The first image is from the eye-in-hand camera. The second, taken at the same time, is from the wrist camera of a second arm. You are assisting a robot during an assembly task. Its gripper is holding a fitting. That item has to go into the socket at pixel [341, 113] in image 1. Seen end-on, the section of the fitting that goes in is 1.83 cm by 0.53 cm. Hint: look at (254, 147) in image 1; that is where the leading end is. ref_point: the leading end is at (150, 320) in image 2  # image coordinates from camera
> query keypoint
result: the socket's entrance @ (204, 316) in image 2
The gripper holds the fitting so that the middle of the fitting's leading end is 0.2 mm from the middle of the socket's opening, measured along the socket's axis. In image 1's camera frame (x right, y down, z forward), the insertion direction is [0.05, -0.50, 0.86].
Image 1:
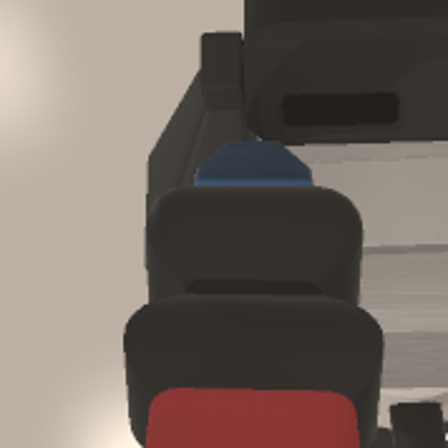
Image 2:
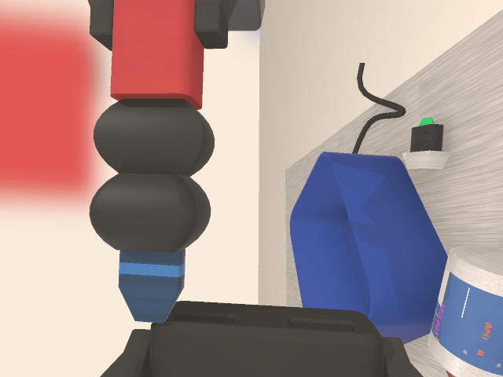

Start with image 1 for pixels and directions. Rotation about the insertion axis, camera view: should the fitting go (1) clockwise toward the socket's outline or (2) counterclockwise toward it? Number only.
2
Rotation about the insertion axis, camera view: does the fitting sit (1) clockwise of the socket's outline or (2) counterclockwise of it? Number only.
1
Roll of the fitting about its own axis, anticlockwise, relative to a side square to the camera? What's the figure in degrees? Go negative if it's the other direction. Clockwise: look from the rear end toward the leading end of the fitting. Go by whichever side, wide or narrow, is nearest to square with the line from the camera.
0
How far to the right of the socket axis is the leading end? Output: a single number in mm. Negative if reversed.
-14.6
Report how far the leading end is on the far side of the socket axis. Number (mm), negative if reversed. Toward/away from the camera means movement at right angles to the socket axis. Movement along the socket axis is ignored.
5.5
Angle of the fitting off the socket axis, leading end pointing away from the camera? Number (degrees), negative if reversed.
0
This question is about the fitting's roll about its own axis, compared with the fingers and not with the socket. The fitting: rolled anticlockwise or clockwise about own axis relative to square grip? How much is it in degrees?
0°
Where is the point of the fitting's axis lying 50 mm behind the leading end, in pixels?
(252, 361)
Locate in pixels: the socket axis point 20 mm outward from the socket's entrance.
(350, 182)
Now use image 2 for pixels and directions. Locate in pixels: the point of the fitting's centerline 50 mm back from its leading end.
(156, 147)
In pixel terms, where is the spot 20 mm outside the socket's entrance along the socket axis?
(206, 250)
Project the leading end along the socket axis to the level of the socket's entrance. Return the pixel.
(150, 321)
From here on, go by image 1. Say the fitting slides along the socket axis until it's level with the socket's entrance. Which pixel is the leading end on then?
(254, 146)
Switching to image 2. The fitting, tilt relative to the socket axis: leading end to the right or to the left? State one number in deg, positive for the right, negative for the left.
0
